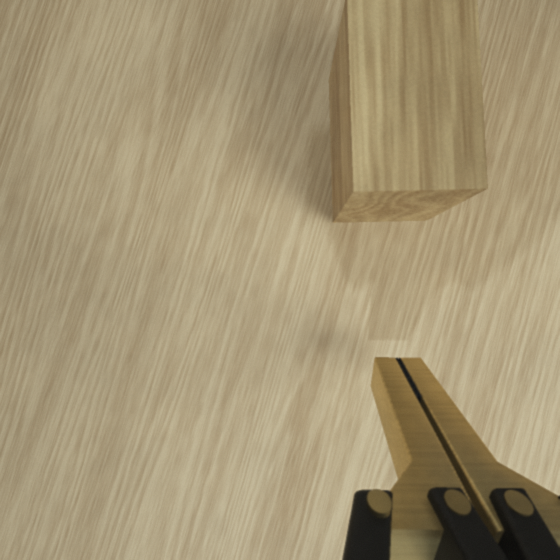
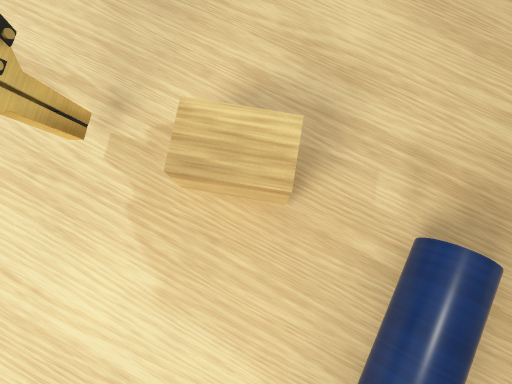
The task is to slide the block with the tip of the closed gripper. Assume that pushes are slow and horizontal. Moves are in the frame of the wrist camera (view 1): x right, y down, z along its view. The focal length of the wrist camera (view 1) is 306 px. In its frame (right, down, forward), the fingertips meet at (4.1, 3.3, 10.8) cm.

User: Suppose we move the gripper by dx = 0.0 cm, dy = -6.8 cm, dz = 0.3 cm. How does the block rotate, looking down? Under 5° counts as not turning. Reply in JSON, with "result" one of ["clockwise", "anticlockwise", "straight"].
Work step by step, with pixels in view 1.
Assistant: The push goes from (395, 372) to (390, 184).
In view 1, it goes mostly up.
The center of mass is at (393, 123).
The push's line passes through the center of mass.
Pushing up, through the center of mass, slides it with almost no turn.
Answer: {"result": "straight"}

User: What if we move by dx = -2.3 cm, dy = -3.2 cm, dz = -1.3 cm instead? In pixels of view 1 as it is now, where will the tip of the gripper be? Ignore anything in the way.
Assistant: (336, 281)
